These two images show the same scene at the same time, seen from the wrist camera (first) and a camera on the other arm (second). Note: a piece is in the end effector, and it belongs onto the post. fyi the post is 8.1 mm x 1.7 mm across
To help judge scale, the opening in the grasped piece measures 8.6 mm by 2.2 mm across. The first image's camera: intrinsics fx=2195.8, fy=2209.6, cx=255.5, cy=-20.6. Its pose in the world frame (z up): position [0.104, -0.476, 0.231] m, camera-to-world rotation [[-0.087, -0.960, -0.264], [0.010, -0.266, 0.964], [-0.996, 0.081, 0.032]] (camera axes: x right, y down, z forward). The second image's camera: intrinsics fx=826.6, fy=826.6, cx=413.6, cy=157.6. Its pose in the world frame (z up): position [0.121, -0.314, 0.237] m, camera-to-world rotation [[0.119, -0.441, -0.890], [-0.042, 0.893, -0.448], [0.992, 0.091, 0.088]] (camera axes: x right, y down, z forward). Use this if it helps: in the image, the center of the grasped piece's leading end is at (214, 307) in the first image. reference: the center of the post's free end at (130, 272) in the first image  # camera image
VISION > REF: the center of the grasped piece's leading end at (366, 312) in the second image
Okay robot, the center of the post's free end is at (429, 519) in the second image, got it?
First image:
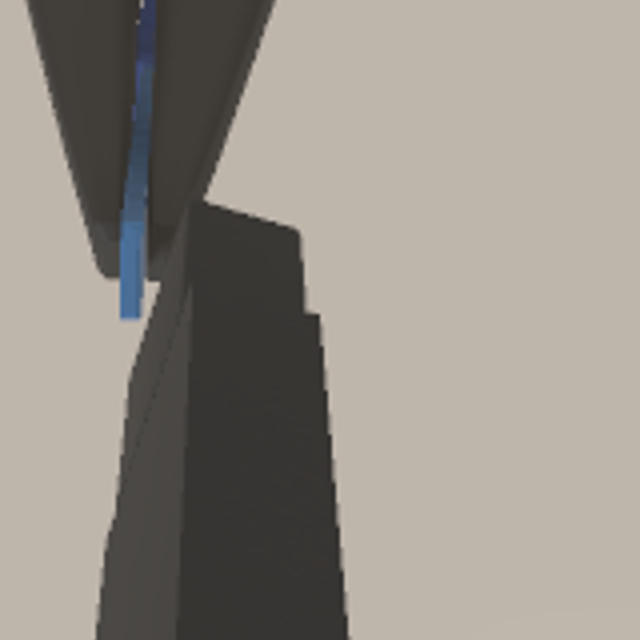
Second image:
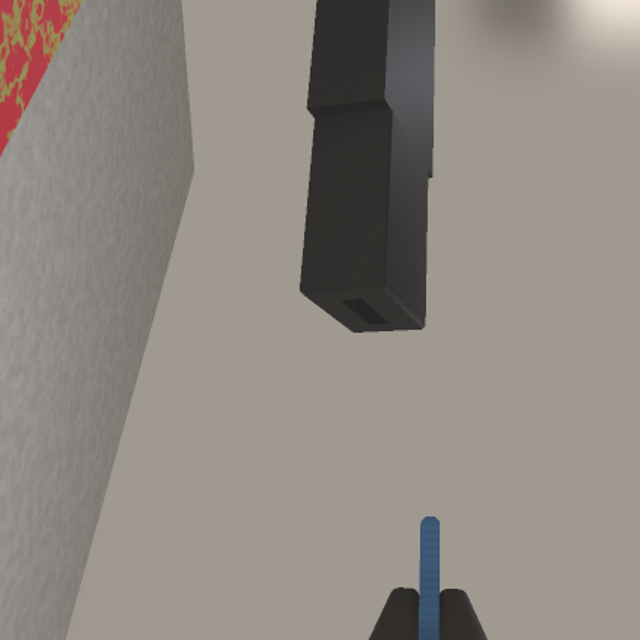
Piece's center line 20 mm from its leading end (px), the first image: (211, 443)
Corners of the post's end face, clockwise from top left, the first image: (126, 228), (137, 228), (135, 316), (124, 316)
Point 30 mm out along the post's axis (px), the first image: (109, 457)
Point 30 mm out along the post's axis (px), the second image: (434, 217)
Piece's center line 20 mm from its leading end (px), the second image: (375, 129)
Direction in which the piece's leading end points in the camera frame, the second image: [-0.02, 0.89, -0.45]
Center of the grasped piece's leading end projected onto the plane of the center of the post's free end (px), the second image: (355, 513)
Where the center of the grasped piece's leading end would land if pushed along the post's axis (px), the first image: (216, 212)
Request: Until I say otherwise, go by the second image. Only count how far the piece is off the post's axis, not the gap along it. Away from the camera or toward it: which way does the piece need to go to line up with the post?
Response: away
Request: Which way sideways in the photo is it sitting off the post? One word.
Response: left
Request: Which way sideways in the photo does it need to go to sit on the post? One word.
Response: right
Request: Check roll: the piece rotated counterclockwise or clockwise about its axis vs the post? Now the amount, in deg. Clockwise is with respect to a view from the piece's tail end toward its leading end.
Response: 15.5° clockwise
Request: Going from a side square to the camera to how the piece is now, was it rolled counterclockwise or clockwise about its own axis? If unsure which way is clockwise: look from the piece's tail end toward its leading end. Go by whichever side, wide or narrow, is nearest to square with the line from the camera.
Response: Clockwise
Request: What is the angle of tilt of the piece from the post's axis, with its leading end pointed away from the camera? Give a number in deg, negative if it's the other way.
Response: 0.0
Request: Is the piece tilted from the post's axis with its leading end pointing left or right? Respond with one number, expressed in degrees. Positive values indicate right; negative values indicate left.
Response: 0.0
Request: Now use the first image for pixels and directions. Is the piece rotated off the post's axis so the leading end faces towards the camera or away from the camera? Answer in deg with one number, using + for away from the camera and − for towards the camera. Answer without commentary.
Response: 0.0
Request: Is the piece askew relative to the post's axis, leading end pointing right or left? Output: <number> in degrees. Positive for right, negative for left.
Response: 0.0
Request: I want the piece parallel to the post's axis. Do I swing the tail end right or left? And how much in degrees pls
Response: 0.0°
